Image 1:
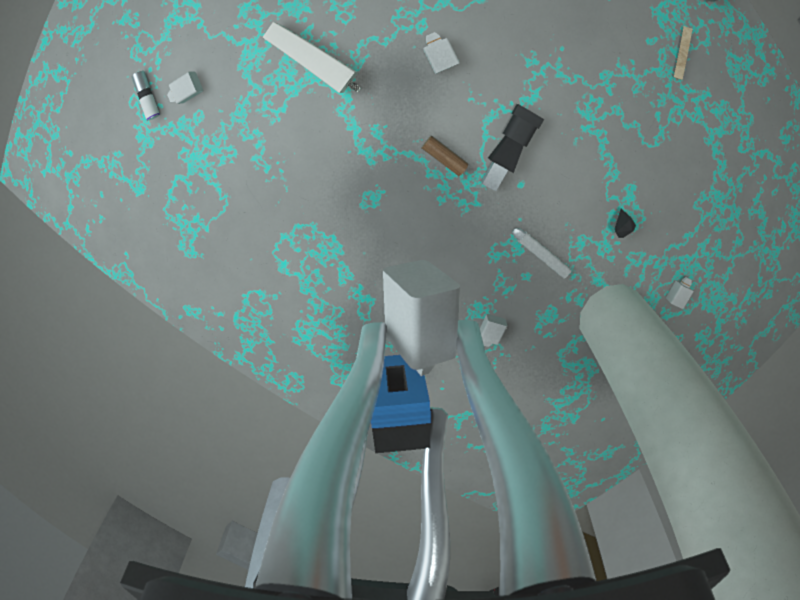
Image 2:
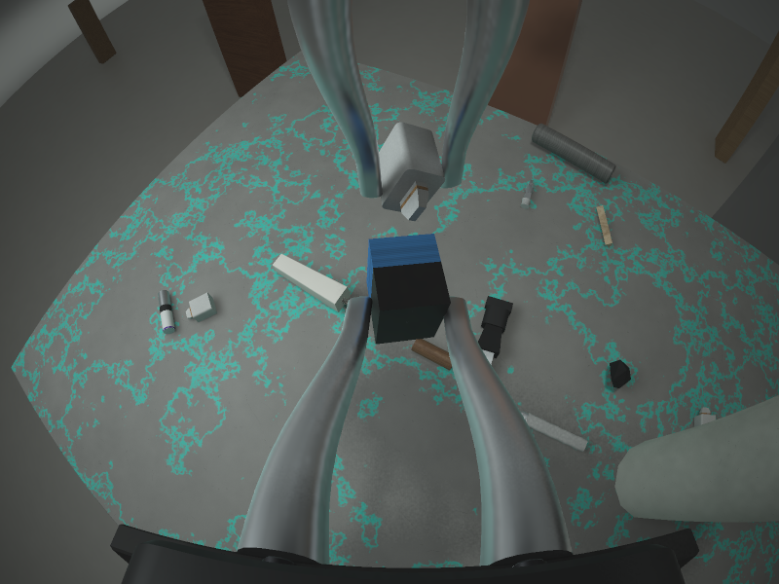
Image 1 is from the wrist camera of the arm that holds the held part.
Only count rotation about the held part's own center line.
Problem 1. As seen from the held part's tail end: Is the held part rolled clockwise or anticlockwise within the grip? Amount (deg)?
Anticlockwise, 27 deg
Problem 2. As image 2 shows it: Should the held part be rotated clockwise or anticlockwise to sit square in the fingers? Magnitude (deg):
Anticlockwise, 27 deg
